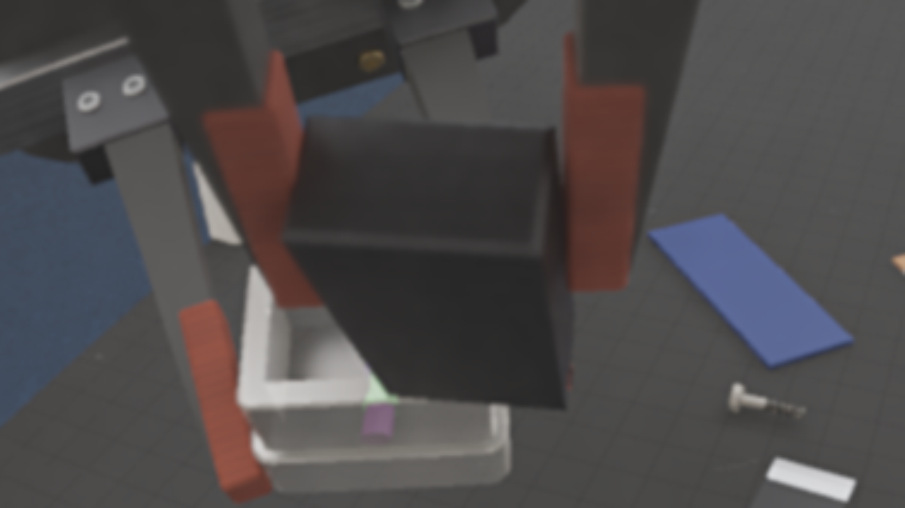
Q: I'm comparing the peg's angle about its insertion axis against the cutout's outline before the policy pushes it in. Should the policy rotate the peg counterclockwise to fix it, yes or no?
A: Yes.
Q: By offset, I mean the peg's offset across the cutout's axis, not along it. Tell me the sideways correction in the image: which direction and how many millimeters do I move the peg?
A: Left, 13.4 mm
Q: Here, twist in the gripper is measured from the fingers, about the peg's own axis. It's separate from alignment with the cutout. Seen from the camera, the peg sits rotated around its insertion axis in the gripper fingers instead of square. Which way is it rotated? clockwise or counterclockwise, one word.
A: clockwise
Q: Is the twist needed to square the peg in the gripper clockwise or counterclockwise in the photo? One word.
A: counterclockwise
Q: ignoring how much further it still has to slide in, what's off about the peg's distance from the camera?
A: it's too close
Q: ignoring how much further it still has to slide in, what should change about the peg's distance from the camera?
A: make it farther
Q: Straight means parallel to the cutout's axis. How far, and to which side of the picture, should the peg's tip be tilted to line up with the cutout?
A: 5° to the left
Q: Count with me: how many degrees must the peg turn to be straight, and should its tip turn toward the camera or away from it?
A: 10 degrees, toward the camera.
